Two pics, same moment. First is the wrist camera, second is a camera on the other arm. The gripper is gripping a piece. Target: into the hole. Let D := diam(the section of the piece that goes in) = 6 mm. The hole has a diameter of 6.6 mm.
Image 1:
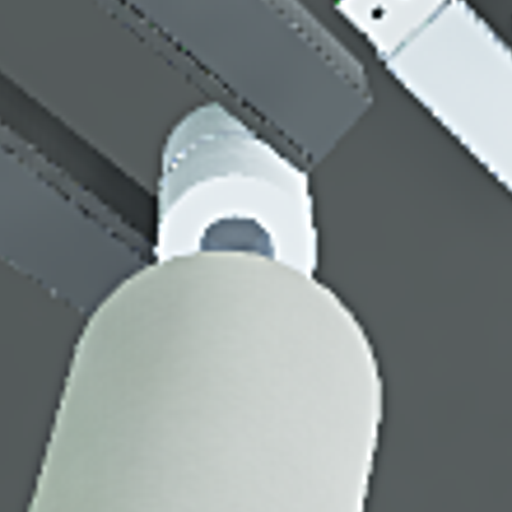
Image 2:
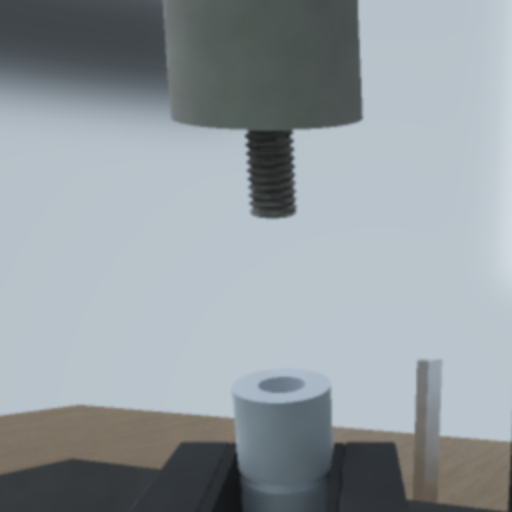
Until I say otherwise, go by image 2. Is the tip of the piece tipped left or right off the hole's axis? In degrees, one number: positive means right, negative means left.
0

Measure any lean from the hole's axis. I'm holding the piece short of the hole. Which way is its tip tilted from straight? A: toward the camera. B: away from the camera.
B
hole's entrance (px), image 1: x=236, y=251
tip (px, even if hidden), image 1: x=237, y=351
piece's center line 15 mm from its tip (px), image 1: x=220, y=420
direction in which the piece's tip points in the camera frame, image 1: [0.01, -0.40, 0.91]
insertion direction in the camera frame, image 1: [-0.08, -0.45, 0.89]
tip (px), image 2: x=273, y=213
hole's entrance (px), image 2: x=281, y=384
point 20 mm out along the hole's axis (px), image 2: x=272, y=234
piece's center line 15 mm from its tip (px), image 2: x=266, y=78
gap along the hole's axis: 22.6 mm
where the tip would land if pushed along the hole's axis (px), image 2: x=283, y=384
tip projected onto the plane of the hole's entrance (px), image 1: x=233, y=253
